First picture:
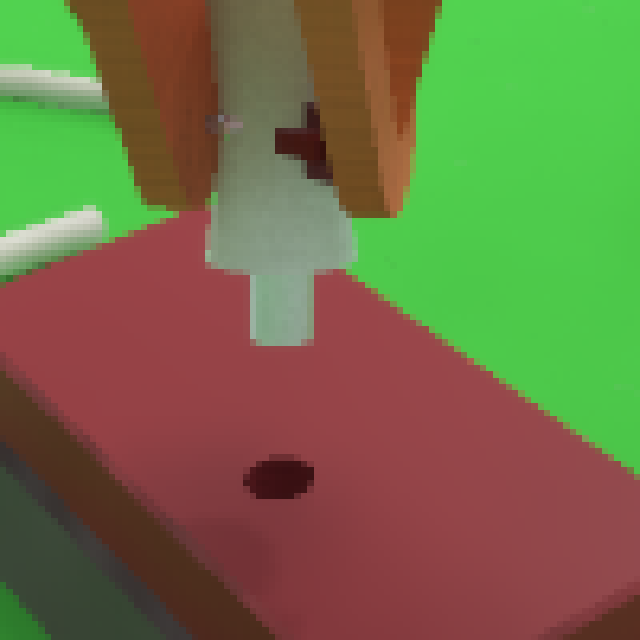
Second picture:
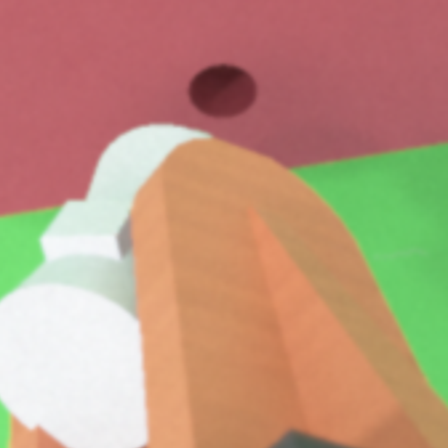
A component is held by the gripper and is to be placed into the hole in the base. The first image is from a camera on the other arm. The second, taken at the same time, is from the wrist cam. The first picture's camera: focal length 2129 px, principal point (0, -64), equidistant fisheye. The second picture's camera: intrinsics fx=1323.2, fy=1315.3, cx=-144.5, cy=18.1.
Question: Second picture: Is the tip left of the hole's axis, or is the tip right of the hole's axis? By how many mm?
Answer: Left, 3.1 mm
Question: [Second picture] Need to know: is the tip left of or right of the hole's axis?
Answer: Left
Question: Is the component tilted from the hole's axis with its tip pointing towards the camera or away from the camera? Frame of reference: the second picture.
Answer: Away
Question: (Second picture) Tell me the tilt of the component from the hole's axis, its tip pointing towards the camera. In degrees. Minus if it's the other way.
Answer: -11
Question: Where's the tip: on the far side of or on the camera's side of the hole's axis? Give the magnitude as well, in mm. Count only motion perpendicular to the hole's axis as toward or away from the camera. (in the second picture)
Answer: Camera's side, 2.9 mm
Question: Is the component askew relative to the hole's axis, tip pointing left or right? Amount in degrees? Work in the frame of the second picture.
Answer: Right, 15°
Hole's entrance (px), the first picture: (279, 478)
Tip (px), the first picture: (281, 338)
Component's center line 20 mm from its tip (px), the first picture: (280, 153)
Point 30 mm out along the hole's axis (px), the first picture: (254, 245)
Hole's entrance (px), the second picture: (222, 91)
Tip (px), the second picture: (196, 158)
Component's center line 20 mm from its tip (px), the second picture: (141, 255)
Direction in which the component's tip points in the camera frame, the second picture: [0.47, -0.36, 0.81]
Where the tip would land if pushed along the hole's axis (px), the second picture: (193, 72)
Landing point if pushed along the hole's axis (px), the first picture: (293, 456)
